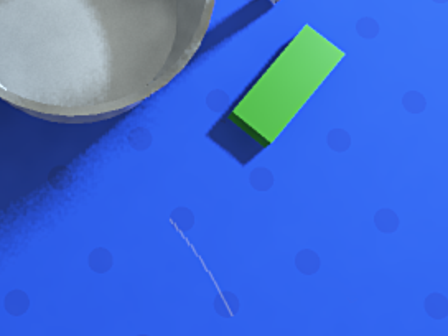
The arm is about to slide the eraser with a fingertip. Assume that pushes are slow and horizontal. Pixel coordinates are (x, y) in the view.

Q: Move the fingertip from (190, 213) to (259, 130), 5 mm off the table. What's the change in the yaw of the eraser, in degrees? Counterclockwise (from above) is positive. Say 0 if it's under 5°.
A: 0
